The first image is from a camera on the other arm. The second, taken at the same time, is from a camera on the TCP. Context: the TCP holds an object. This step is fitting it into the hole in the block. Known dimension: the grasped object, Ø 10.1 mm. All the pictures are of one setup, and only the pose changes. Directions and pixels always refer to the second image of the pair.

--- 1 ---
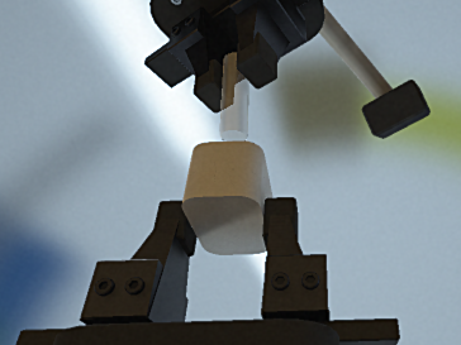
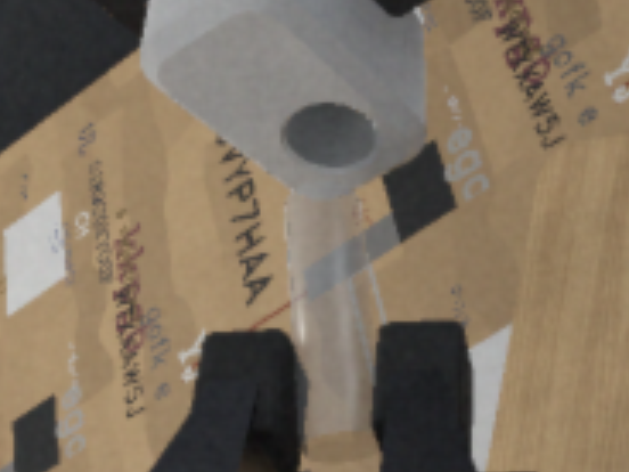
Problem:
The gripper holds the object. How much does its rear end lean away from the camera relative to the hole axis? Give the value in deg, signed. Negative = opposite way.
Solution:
8

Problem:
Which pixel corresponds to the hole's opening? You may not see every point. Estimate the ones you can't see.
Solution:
x=331, y=139

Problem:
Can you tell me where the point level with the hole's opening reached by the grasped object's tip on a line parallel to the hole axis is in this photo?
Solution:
x=325, y=146

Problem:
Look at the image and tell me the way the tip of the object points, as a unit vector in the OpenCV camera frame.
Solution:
[-0.17, -0.89, 0.42]

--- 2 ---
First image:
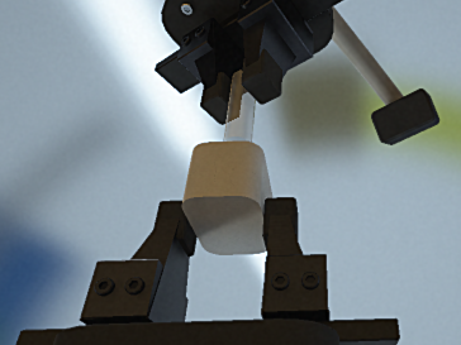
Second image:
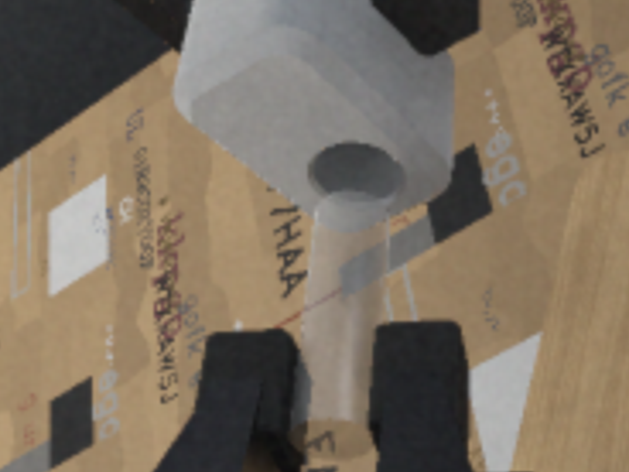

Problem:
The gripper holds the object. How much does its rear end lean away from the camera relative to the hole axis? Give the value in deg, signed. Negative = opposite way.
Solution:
0

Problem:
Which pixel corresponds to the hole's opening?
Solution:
x=357, y=177

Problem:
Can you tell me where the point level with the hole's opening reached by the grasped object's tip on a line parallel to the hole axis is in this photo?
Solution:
x=357, y=177

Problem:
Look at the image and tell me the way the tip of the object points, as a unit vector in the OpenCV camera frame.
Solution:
[-0.04, -0.83, 0.56]
